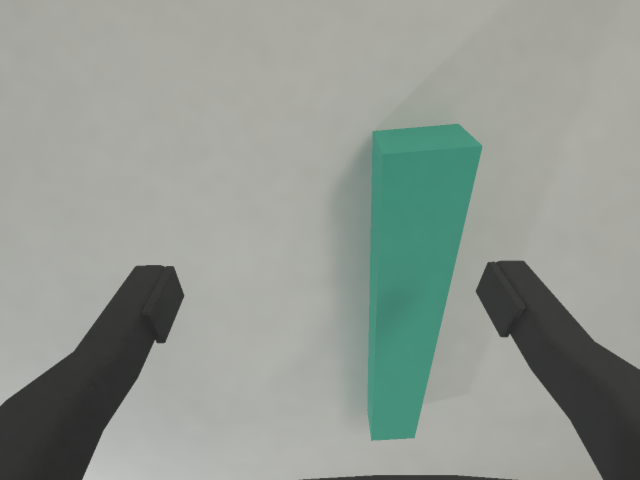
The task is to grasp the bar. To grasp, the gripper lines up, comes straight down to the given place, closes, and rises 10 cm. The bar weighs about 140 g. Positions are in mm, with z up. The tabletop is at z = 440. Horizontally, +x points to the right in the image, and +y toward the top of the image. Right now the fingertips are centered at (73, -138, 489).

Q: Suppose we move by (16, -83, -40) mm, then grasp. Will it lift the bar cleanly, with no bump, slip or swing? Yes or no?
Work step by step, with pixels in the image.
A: Open fingertips: (269, 334) and (435, 331)
Their height above the table: 8 mm
Way in: clear.
The fingers overlap it by 14 mm from their tips.
Width at the pads: 31 mm
Once gripped, the pads press on it head-on.
Weight: about 140 g
Center of mass: (400, 334), 1 mm horizontally from the middle of where it's gripped
The pads can hold that.
Answer: Yes

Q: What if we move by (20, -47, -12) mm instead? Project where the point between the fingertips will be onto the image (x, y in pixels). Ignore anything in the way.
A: (373, 336)

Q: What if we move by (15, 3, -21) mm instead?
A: (370, 231)

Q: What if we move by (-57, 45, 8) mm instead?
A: (60, 151)

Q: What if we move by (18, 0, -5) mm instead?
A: (385, 266)

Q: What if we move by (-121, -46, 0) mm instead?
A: (21, 367)
